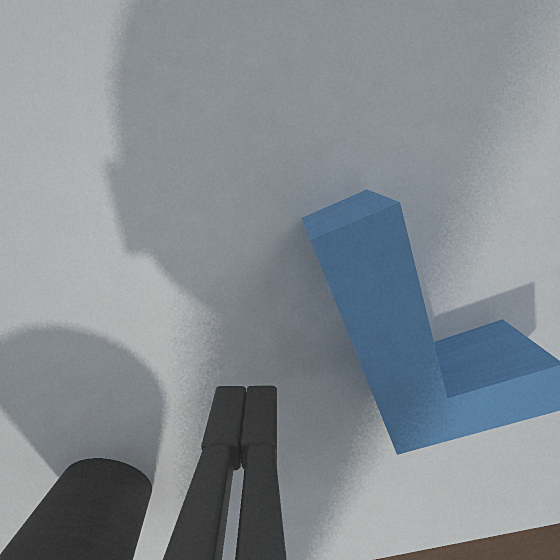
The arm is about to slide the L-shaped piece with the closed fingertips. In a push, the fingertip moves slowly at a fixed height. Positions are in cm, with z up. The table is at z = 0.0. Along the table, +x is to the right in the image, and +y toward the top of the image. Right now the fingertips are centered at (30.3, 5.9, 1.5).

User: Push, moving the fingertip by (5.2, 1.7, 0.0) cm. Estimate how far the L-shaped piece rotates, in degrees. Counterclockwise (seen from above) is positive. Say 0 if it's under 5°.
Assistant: 0
